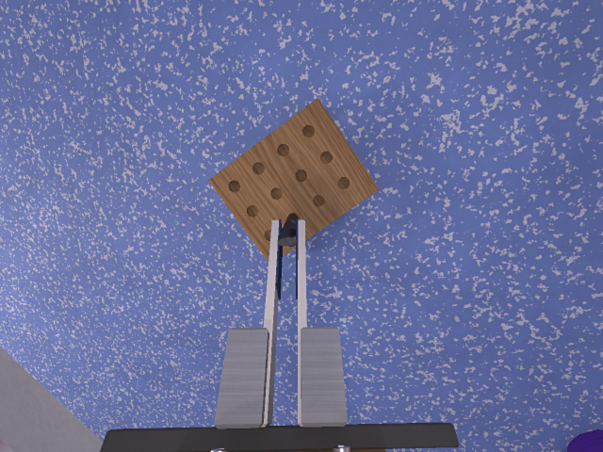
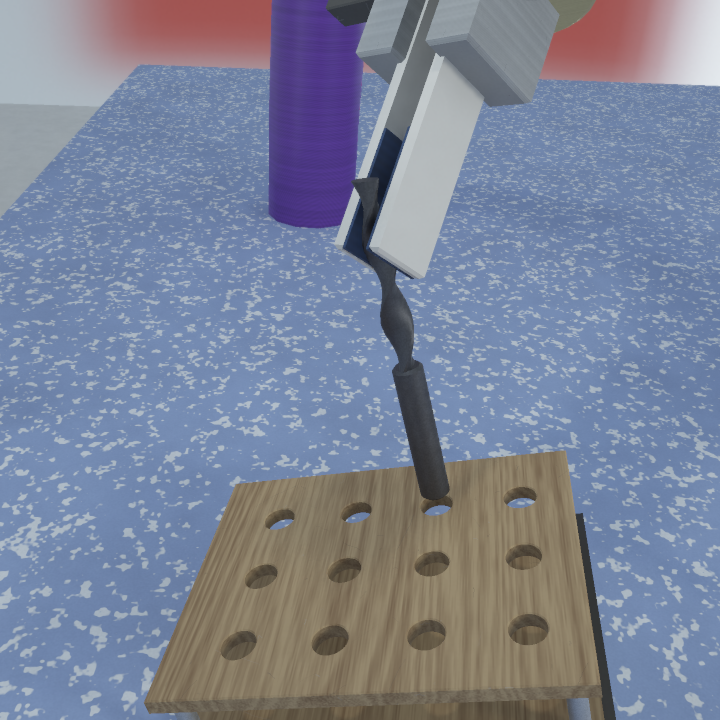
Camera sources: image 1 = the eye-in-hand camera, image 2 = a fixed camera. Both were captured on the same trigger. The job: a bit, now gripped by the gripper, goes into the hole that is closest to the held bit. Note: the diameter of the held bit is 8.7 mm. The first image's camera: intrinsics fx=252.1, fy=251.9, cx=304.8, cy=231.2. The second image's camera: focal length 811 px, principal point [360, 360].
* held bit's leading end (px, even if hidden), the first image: [292, 218]
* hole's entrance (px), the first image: [294, 218]
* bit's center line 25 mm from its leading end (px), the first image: [291, 222]
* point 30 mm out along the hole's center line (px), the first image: [291, 221]
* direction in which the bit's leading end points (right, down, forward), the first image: [-0.02, -0.16, 0.99]
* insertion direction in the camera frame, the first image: [0.02, -0.12, 0.99]
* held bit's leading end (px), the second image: [435, 493]
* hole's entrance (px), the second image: [436, 504]
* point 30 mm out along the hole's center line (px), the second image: [417, 420]
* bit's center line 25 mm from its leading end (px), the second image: [419, 420]
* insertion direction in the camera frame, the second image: [0.22, 0.86, 0.46]
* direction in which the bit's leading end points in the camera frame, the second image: [0.22, 0.89, 0.41]
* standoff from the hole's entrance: 0.46 cm
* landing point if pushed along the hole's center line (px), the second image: [438, 505]
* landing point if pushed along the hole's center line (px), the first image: [293, 218]
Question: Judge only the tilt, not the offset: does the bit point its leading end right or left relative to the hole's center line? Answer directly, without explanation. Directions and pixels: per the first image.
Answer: left
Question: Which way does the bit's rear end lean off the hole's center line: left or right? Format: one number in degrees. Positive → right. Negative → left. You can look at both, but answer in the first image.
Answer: 2
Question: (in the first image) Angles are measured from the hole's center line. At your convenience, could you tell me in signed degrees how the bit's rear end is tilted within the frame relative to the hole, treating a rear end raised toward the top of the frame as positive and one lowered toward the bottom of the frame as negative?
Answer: -2°
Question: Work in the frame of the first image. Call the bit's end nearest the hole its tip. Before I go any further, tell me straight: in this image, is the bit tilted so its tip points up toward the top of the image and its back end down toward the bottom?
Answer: Yes
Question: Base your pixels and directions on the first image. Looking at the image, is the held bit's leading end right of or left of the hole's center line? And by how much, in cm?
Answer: left, 0.09 cm
